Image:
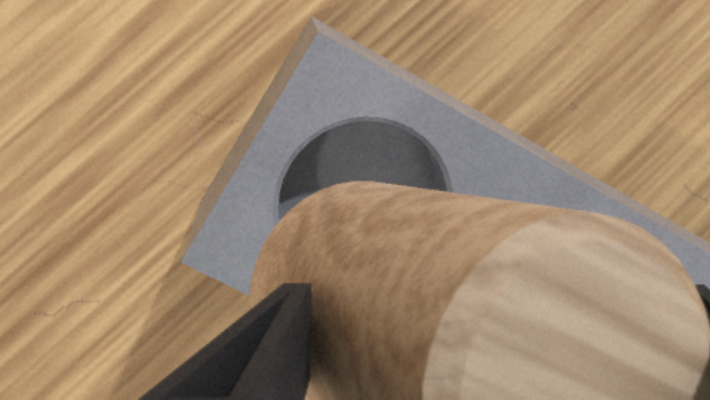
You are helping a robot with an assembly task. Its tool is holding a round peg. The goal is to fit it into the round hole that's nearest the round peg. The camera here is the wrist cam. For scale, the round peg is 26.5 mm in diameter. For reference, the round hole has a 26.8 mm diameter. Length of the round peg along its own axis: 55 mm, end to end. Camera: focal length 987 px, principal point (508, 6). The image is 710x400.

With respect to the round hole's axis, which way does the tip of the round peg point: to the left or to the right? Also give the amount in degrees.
Left, 17 deg
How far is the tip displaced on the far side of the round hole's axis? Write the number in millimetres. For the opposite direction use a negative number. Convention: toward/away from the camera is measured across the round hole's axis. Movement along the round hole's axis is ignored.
1
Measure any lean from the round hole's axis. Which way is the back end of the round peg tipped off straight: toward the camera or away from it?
The back end is tipped toward the camera.
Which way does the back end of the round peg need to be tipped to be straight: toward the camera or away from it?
The back end needs to be tipped away from the camera.
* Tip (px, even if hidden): (352, 288)
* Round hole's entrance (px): (364, 205)
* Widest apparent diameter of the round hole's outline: 173 px
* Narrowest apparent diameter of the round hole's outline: 163 px
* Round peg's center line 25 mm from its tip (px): (432, 323)
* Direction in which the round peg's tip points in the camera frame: [-0.47, 0.11, 0.88]
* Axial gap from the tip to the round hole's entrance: 34 mm
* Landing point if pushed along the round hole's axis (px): (337, 217)
